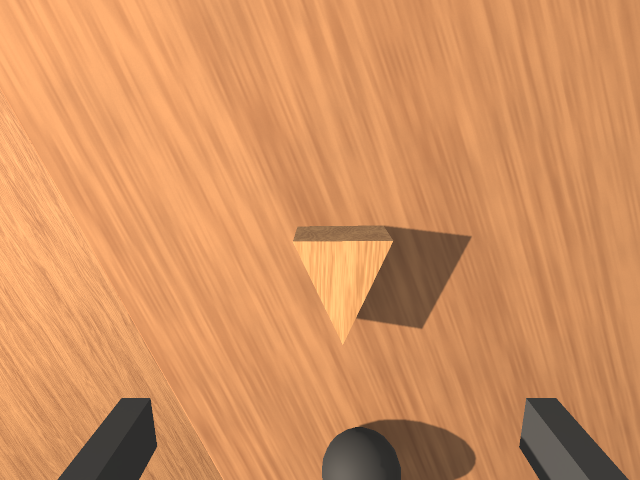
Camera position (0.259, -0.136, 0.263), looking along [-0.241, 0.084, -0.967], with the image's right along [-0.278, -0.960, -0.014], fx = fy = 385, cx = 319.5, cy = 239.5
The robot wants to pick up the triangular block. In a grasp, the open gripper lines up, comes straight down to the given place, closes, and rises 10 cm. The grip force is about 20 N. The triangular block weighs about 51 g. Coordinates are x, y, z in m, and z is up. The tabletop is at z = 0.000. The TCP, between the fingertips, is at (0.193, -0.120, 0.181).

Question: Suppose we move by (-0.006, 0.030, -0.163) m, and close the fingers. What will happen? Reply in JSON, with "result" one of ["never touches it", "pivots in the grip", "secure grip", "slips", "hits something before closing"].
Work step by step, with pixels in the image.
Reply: Open fingertips: (221, 266) and (357, 265)
Their height above the table: 0.018 m
Way in: a finger hits the triangular block at (361, 286).
Answer: {"result": "hits something before closing"}

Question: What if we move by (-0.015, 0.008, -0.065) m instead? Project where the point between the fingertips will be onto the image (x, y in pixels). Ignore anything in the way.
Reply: (323, 344)

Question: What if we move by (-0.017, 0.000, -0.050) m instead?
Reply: (344, 364)

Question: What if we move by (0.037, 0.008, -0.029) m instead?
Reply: (275, 259)
